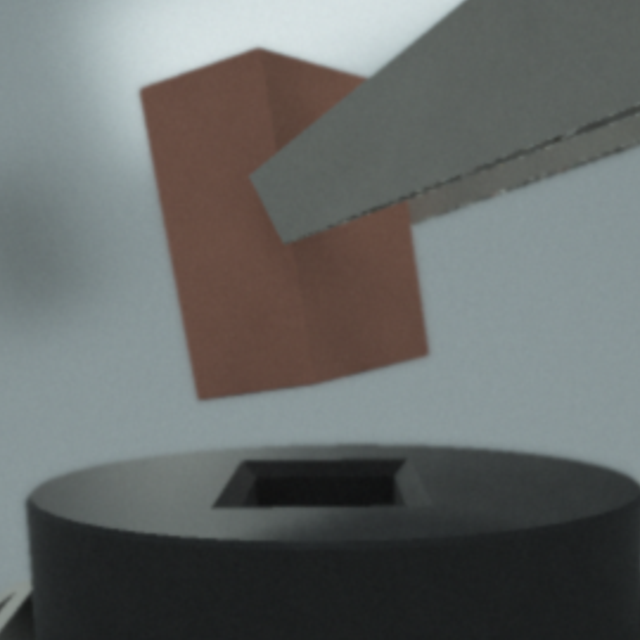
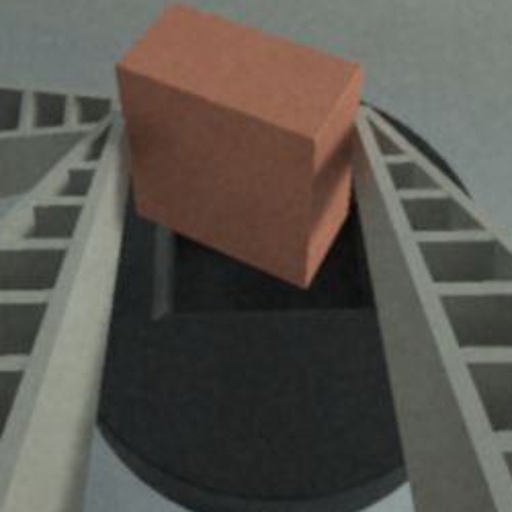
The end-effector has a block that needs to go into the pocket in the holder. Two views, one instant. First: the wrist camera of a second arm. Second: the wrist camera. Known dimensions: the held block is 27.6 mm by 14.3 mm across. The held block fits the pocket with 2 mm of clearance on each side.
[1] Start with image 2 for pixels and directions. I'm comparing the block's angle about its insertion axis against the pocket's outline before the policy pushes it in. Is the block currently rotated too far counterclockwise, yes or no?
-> No.
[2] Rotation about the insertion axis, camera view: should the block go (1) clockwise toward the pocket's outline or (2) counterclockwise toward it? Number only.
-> 2
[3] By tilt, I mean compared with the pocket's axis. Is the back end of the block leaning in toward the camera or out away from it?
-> away
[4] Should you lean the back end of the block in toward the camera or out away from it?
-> toward
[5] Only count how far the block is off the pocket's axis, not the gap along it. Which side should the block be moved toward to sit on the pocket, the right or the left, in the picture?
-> right
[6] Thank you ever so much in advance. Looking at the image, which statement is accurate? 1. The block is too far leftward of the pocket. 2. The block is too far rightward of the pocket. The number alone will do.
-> 1
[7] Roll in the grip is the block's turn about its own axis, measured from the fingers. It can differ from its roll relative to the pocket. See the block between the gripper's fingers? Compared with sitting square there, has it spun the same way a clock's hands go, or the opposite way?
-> It has spun the same way as a clock's hands, by 29°.
